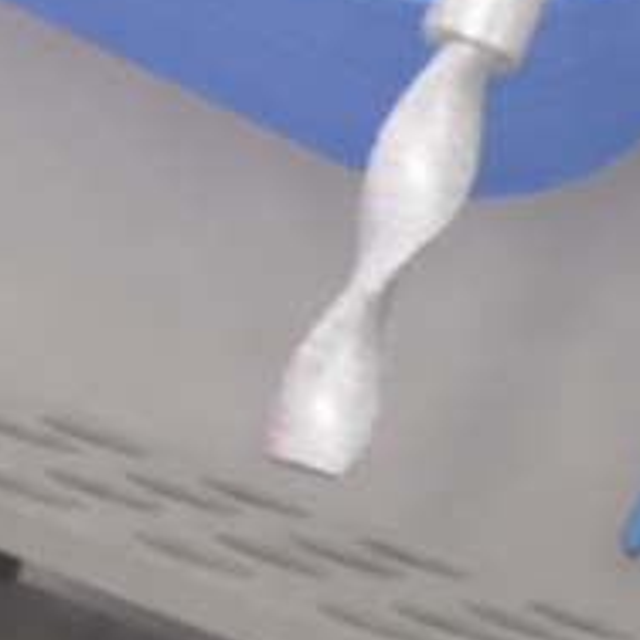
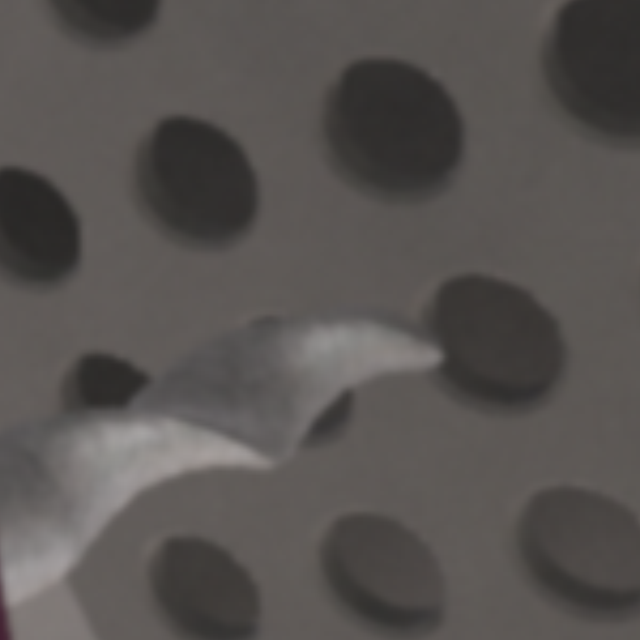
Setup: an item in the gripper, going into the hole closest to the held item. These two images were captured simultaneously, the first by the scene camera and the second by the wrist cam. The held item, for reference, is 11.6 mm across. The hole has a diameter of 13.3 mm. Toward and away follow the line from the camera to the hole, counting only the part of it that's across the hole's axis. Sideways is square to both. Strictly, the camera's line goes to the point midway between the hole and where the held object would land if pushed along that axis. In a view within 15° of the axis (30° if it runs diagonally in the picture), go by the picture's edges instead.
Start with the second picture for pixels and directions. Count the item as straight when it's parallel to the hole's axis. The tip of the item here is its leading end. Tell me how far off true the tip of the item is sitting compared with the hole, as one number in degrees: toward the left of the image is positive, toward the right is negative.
-12°
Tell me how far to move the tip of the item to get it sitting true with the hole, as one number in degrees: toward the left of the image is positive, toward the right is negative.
12°
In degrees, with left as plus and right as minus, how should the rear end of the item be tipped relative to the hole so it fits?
-12°
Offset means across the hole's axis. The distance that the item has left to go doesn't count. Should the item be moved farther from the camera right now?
Yes
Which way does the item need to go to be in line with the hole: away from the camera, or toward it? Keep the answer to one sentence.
It needs to go away from the camera.
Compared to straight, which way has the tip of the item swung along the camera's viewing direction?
Away from the camera
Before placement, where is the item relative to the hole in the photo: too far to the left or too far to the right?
It's too far to the left.
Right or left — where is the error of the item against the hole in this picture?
Left
